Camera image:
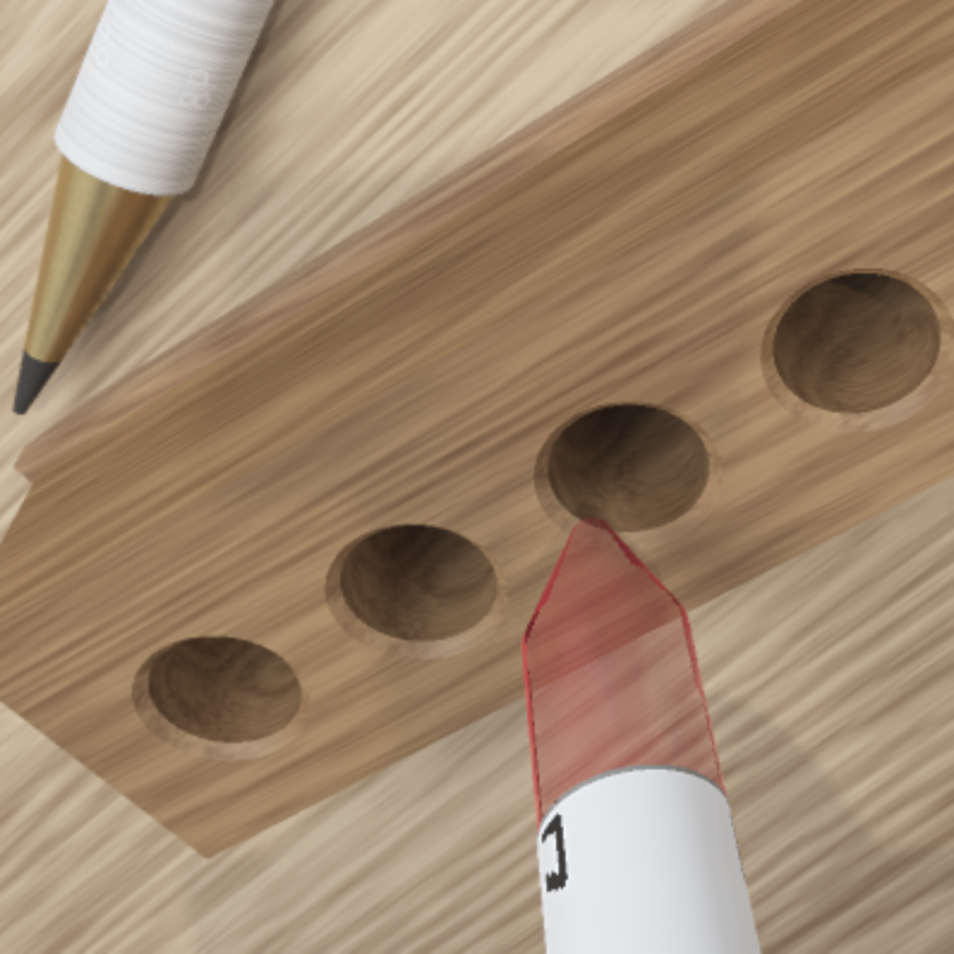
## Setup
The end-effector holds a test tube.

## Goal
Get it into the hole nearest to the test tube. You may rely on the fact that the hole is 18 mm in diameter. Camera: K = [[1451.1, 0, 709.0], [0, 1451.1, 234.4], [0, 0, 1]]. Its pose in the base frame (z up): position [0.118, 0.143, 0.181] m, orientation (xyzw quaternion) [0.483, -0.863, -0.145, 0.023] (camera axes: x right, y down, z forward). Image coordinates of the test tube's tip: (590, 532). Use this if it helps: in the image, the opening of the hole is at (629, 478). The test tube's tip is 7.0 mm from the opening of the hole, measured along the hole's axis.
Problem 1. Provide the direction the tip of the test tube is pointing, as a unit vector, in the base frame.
[0.39, 0.07, -0.92]

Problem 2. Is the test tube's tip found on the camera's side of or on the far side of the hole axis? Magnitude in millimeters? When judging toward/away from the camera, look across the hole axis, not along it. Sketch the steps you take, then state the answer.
Tip at (590, 532), hole at (629, 478)
Gap along the axis ≈ 7.0 mm
Pushed straight in, it lands at (591, 489)
Its miss has a component of 11.3 px away from the camera
Scale that way ≈ 7.11 px/mm
Offset = 11.3 / 7.11 = 1.6 mm
=> Far side, 1.6 mm

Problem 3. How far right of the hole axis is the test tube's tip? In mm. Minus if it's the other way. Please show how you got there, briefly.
Tip at (590, 532), hole at (629, 478)
Gap along the axis ≈ 7.0 mm
Pushed straight in, it lands at (591, 489)
Its miss has a component of 37.1 px left
Scale that way ≈ 9.07 px/mm
Offset = 37.1 / 9.07 = 4.1 mm
=> -4.1

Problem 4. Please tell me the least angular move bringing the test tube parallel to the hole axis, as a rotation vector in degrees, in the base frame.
[-4, 7, -1]

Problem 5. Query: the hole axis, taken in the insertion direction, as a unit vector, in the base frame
[0.28, 0.00, -0.96]

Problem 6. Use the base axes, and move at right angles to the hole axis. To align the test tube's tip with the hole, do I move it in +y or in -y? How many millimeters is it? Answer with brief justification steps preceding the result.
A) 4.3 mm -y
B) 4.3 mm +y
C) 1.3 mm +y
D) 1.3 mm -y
Move right ≈ 4.1 mm, along [-0.55, -0.82, -0.16]
Move away from the camera ≈ -1.6 mm, along [-0.79, 0.57, -0.23]
y: 4.1 × -0.82 + -1.6 × 0.57 = -4.3 mm
=> A

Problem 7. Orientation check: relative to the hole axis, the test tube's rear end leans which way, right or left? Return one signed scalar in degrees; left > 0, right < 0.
-7

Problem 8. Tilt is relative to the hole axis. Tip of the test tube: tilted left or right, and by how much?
Left by 7°

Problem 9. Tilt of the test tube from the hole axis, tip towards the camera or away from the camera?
Towards

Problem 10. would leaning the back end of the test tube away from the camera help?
no

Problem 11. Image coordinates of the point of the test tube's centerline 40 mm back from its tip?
(641, 870)

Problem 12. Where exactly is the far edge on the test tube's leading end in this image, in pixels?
(590, 546)

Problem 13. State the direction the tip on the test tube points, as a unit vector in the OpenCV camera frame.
[-0.17, -0.54, 0.82]

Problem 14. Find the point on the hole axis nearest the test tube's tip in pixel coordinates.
(629, 520)
